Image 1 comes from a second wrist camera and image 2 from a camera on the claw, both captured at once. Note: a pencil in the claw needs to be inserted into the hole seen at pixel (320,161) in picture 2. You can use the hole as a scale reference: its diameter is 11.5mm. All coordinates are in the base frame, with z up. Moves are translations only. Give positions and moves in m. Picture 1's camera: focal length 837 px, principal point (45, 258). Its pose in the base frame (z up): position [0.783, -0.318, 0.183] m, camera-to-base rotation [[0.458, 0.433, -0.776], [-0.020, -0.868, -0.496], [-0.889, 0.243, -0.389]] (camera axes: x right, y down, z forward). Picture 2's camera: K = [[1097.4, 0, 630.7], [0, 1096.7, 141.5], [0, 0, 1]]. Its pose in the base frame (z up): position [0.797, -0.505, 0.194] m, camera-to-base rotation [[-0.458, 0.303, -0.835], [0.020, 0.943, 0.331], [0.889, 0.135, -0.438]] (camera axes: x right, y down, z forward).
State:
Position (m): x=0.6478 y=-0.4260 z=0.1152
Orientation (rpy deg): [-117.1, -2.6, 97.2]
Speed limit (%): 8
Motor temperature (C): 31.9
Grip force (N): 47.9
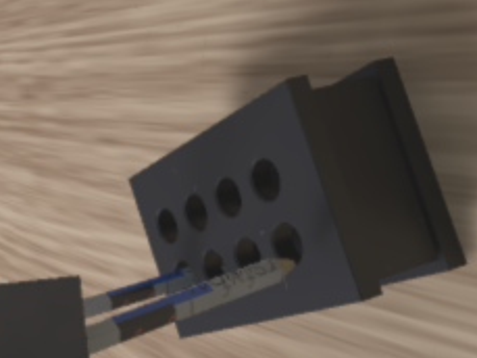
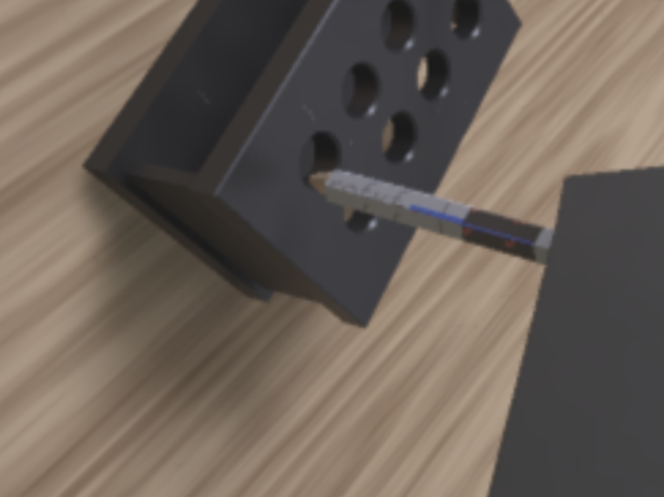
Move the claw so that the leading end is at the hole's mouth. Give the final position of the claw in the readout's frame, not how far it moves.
x=0.6393 y=-0.4260 z=0.1115
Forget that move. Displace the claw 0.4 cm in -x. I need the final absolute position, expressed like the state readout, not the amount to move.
x=0.6438 y=-0.4260 z=0.1152
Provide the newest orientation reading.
[-117.1, -2.6, 97.2]
